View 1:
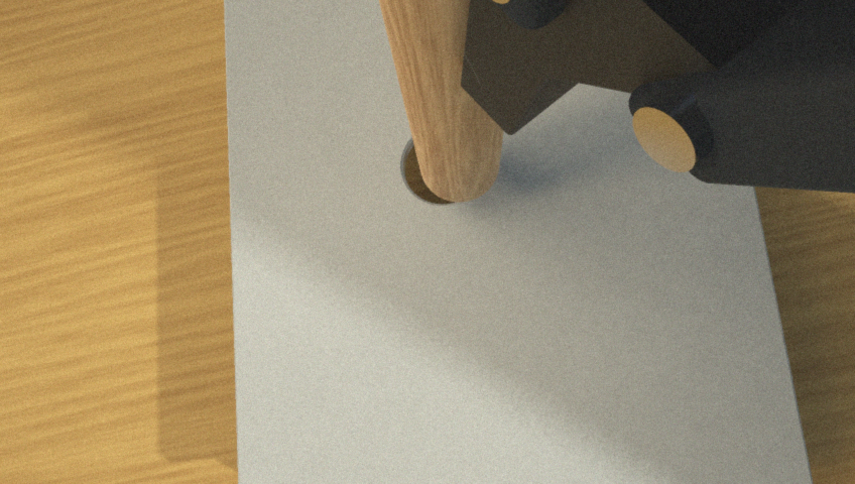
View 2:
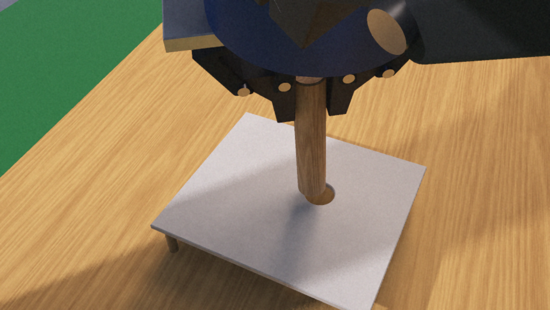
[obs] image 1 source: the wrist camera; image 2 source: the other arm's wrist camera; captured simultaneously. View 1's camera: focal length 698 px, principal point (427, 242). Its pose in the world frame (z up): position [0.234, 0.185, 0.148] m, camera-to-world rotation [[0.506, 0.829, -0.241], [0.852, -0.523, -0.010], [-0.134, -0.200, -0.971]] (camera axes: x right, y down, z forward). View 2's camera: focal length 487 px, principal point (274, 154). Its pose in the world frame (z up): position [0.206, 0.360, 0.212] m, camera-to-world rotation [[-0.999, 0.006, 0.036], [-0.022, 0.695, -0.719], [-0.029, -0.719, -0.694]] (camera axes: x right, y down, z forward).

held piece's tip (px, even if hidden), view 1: (459, 165)
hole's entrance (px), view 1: (443, 163)
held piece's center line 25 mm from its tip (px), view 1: (456, 111)
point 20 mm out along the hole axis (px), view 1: (429, 124)
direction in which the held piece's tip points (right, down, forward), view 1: [0.06, 0.19, 0.98]
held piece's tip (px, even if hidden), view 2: (311, 186)
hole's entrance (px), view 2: (319, 193)
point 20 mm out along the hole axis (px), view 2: (321, 165)
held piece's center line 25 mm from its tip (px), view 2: (310, 152)
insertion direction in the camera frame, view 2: [0.03, 0.72, 0.69]
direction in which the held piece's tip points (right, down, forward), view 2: [0.07, 0.68, 0.73]
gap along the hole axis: 7.0 mm
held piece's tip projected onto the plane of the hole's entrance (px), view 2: (311, 195)
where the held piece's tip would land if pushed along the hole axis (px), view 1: (463, 176)
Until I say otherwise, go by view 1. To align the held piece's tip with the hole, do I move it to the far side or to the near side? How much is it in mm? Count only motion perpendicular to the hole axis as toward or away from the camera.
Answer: 3.6 mm to the far side
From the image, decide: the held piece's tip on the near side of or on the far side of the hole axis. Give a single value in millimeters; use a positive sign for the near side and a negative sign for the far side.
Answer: 3.6
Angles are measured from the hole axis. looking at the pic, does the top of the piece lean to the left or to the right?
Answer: right
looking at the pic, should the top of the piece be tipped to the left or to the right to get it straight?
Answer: left
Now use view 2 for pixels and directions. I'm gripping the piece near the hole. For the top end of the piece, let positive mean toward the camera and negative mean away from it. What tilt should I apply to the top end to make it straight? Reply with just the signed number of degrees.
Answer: -4
